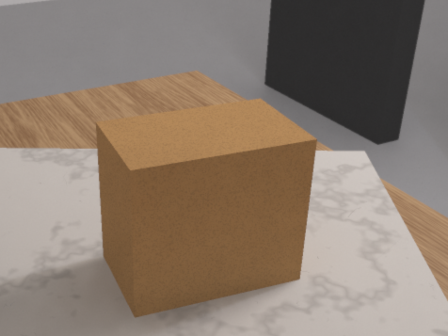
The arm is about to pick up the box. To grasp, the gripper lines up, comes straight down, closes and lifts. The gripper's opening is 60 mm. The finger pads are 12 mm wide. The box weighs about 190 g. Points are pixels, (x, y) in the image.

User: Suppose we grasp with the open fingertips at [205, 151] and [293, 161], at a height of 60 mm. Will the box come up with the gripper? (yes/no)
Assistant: no
